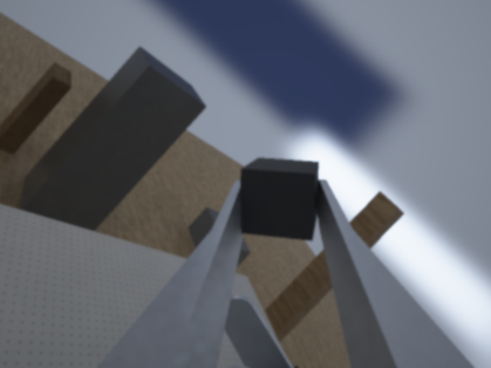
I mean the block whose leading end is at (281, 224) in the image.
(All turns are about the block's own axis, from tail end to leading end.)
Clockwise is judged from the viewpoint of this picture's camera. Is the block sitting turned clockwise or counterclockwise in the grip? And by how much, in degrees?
Clockwise, 10°
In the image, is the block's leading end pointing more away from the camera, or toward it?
Away
